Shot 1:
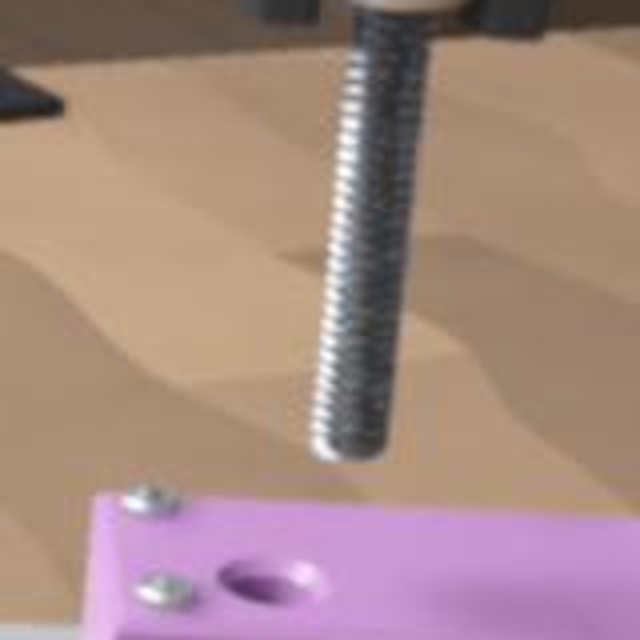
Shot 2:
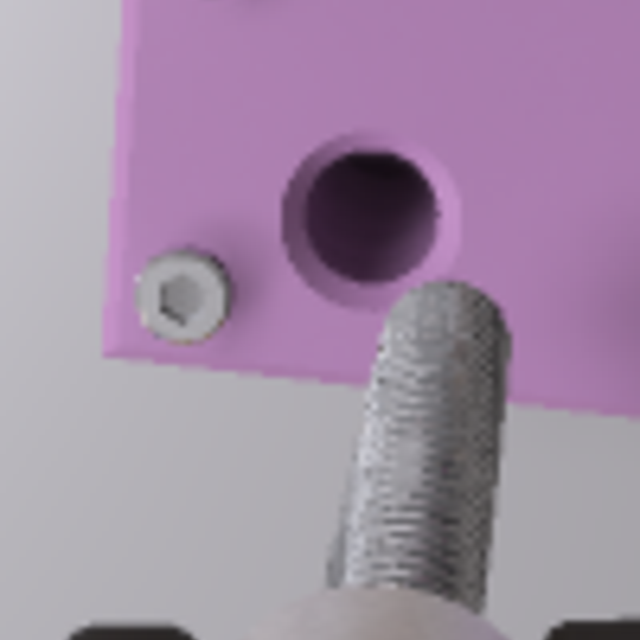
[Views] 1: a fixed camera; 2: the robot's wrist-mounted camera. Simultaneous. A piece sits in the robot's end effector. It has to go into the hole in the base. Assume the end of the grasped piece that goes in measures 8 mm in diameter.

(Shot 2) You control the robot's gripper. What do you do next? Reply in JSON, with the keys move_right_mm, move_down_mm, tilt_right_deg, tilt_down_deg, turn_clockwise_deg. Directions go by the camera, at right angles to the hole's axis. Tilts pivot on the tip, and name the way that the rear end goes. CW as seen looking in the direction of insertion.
{"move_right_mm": -5.2, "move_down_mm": -3.1, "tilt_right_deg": 3, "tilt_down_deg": -5, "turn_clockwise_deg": 0}
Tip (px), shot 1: (348, 447)
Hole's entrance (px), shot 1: (274, 581)
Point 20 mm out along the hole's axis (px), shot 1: (295, 400)
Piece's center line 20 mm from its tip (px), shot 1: (367, 263)
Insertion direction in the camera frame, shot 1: [-0.07, 0.89, 0.46]
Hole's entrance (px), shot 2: (371, 222)
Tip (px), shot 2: (447, 338)
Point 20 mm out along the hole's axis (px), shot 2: (358, 304)
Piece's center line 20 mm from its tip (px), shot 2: (424, 475)
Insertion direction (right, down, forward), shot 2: [0.03, -0.43, 0.90]
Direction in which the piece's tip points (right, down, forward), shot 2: [0.08, -0.51, 0.86]
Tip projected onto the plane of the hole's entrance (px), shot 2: (449, 269)
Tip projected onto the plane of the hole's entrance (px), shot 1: (329, 594)
